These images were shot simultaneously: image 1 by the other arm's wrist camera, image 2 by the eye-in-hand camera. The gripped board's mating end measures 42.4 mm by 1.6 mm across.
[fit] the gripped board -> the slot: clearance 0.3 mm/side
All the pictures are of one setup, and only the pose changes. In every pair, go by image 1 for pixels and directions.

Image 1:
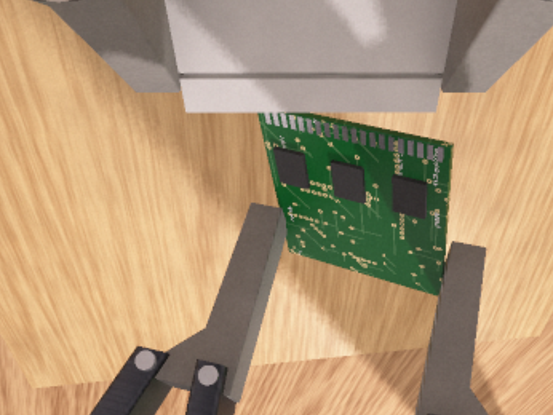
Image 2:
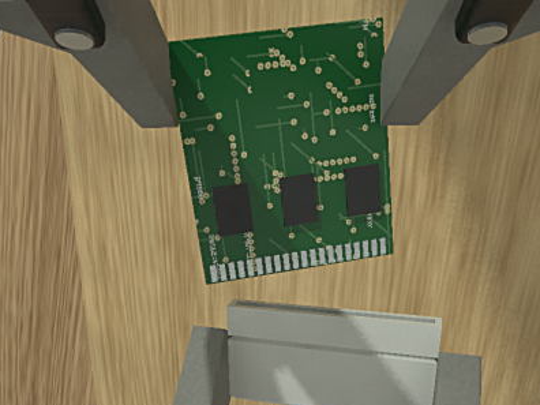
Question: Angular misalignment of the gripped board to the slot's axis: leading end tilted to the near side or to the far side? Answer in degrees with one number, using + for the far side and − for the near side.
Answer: 0
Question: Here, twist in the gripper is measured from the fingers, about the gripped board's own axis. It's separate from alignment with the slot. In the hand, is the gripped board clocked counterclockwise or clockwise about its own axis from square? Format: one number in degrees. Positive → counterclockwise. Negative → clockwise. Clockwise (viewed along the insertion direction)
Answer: 11
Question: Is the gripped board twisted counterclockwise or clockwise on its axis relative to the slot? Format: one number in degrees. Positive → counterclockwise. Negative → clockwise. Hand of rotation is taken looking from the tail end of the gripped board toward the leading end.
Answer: 26
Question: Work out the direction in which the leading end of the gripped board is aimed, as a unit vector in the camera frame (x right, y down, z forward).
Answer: [-0.12, -0.59, -0.80]

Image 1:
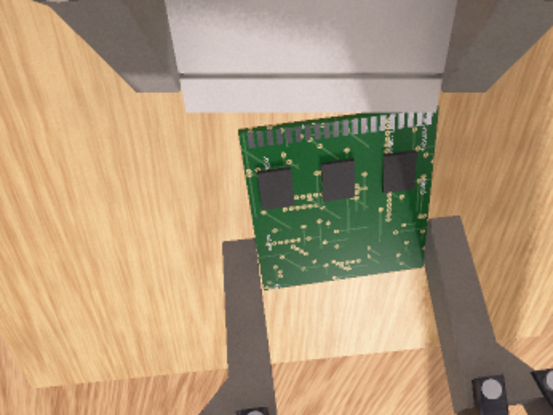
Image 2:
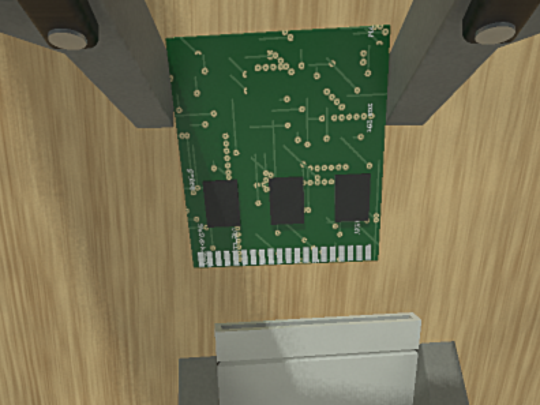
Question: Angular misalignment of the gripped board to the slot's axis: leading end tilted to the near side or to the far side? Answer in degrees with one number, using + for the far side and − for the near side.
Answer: 6
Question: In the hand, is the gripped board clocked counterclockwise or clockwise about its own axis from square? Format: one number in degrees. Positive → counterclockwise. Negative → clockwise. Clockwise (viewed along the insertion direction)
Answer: 0
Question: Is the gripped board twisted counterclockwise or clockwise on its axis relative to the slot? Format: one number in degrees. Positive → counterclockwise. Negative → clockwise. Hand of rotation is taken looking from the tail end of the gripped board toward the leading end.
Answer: -9
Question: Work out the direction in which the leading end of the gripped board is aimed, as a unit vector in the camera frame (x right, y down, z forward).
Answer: [-0.06, -0.68, -0.73]

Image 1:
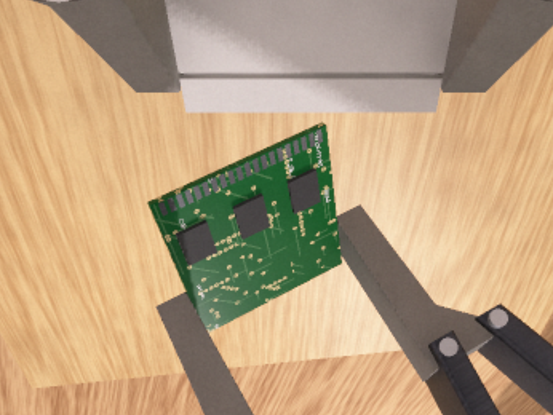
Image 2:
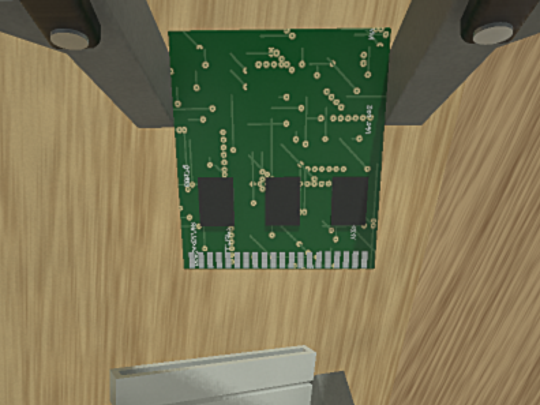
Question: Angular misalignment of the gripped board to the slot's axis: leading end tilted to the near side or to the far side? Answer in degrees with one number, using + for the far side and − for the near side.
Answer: 1
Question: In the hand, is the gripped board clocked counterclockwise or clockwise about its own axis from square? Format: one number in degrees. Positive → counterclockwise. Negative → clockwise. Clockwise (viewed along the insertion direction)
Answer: 0
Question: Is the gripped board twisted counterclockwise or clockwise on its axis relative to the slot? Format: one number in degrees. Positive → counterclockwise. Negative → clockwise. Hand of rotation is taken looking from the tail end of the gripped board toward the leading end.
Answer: -30
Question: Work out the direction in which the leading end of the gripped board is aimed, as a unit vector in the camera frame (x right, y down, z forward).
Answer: [-0.11, -0.60, -0.79]

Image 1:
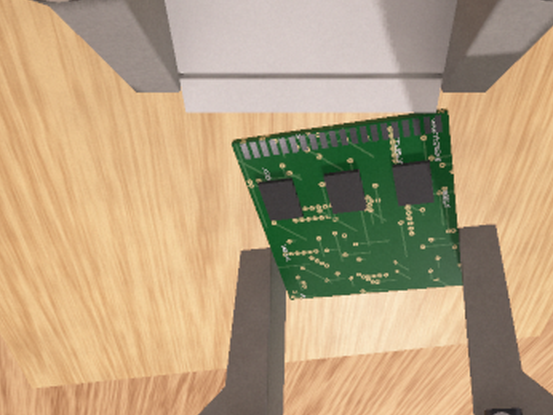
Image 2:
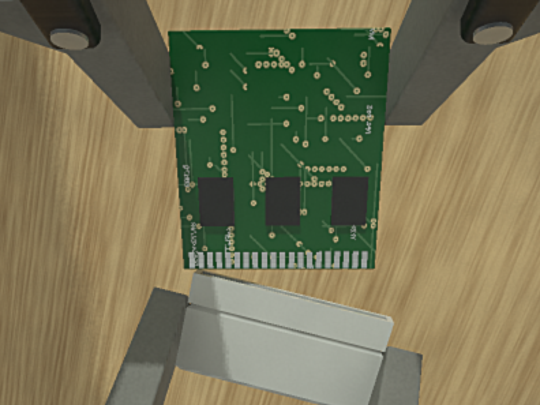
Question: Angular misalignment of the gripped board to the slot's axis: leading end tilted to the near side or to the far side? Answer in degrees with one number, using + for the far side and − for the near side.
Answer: 6
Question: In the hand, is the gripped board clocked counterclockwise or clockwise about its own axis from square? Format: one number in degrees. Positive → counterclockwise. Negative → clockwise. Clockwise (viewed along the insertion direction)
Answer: 0
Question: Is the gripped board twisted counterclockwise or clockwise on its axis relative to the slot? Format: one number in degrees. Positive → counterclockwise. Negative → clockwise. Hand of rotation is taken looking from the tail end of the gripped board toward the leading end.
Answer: 5
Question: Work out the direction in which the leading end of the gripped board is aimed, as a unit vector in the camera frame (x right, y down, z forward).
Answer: [-0.23, -0.66, -0.72]
